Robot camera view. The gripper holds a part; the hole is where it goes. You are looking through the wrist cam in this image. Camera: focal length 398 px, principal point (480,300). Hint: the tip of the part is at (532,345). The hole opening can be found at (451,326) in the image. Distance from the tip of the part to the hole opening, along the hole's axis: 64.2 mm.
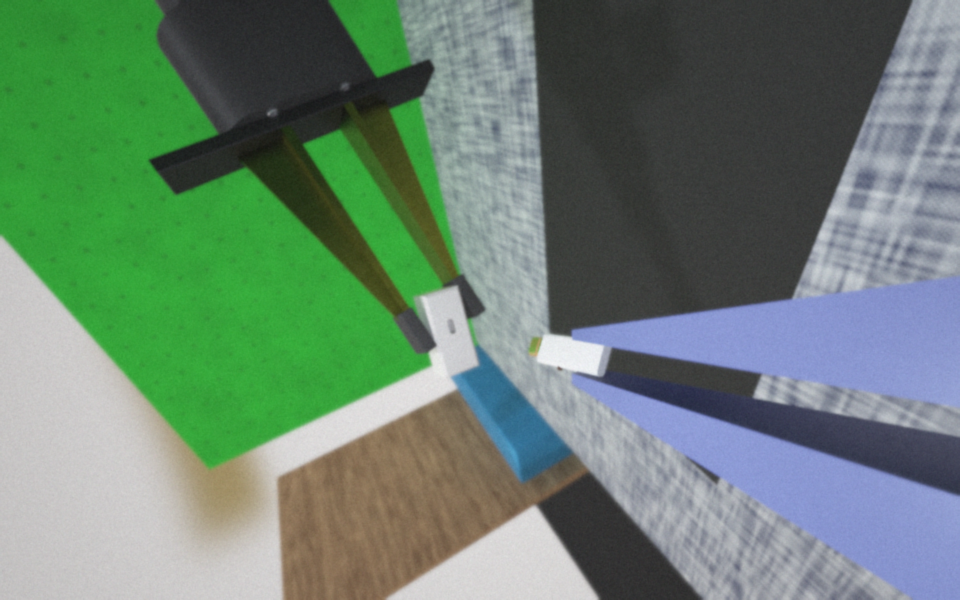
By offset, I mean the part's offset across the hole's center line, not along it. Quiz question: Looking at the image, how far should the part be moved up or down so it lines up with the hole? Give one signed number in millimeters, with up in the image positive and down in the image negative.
+2.1 mm
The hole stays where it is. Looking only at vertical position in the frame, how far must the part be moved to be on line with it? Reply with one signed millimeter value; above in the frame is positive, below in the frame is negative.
+2.1 mm
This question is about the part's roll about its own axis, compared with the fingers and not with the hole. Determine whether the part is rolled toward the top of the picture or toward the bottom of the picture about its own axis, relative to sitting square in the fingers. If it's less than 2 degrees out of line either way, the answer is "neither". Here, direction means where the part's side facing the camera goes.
up
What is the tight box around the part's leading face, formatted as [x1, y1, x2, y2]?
[528, 336, 537, 355]
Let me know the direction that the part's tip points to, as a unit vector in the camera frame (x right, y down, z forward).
[-0.48, -0.01, 0.88]
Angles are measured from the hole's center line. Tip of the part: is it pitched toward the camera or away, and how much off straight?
Toward, 3°
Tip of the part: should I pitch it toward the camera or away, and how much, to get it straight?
Away, 3°
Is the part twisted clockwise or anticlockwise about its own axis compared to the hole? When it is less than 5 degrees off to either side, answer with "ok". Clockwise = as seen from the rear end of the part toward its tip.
clockwise
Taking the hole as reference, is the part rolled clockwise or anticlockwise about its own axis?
clockwise
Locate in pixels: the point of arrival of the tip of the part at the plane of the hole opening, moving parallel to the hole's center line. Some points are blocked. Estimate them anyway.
(458,331)
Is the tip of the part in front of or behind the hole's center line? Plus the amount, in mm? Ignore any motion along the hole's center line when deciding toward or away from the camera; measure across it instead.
3.6 mm behind
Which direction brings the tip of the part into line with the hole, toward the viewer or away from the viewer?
toward
